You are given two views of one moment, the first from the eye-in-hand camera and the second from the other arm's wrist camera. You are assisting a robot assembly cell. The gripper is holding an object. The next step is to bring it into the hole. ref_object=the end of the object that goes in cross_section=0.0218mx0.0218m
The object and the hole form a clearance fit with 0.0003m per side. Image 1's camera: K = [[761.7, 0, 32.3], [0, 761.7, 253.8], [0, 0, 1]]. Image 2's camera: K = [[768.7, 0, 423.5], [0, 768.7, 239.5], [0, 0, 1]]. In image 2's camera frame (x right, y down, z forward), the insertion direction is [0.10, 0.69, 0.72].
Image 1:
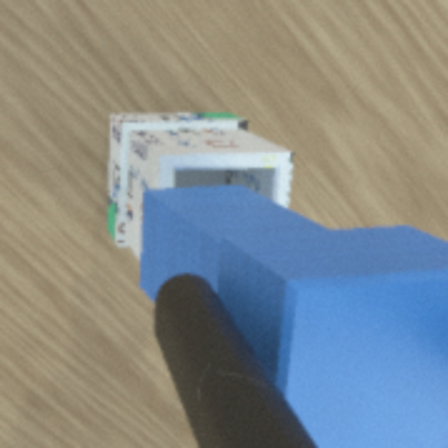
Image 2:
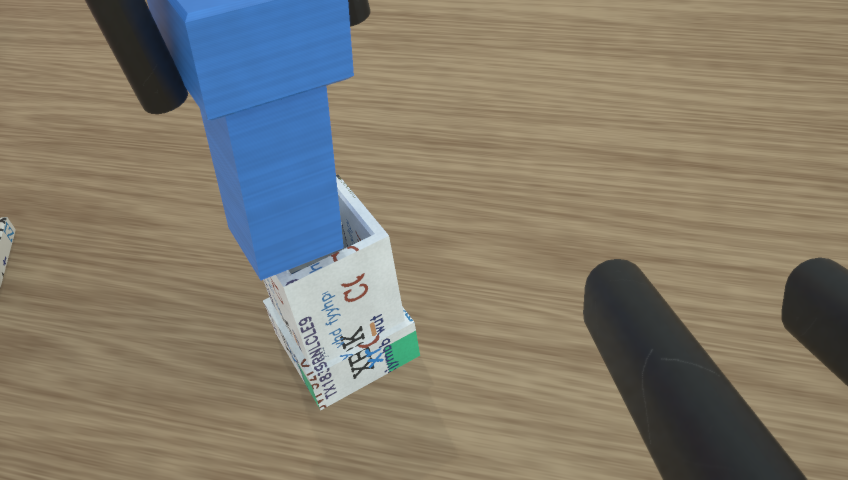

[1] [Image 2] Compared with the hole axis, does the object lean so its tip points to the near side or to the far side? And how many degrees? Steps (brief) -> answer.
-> Tip at (285, 237)
50 mm back along its center line: (254, 59)
If it were straight, that would be at (229, 67)
The difference has a component of 2.9 px to the far side
At about 2.57 px/mm, that's 2.9 / 2.57 = 1.1 mm
Its rear end leans asin(1.1 / 50) = 1° that way, so its tip points to the near side
Answer: 1 degree to the near side
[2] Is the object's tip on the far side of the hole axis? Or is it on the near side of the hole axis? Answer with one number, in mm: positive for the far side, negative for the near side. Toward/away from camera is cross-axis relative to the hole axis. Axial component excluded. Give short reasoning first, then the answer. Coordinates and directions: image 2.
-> Image 2: tip at (285, 237), hole at (312, 226)
Image 1: tip at (189, 236), hole at (222, 219)
Let g be the gap along the axis, d the offset away from image 2's camera, and s the offset to the right in image 2
s ≈ -7.4 mm
In image 2 it looks -0.8 mm out along the axis: 0.73 g + 0.68 d + 0.02 s = -0.8
In image 1 it looks 7.3 mm across the axis (down is positive): -0.89 d - 0.46 s = 7.3
Solving: g = 3.2 mm, d = -4.4 mm
Answer: -4.4
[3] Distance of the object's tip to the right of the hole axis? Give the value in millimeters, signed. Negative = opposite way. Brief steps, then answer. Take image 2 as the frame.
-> Tip at (285, 237), hole at (312, 226)
Gap along the axis ≈ 3.2 mm
Pushed straight in, it lands at (288, 246)
Its miss has a component of 29.2 px left
Scale that way ≈ 3.95 px/mm
Offset = 29.2 / 3.95 = 7.4 mm
Answer: -7.4
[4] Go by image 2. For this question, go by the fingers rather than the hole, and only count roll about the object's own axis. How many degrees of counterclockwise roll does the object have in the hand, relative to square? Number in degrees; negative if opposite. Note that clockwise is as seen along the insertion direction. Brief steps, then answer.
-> Across its tip, its midline runs from (243, 253) to (324, 222)
Square in the fingers, that would run from (243, 253) to (324, 222)
So it's rolled about 0°
Answer: 0
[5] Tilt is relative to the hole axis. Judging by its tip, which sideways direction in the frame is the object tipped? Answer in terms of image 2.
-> Left
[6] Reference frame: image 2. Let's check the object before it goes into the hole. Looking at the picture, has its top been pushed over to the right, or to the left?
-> Right
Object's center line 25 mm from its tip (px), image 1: (239, 273)
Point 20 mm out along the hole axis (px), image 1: (254, 246)
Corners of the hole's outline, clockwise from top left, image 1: (175, 170), (276, 168), (267, 266), (170, 268)
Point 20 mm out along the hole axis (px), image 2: (295, 168)
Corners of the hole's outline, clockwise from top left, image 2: (256, 220), (332, 186), (370, 233), (290, 272)
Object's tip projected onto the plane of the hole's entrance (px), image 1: (185, 231)
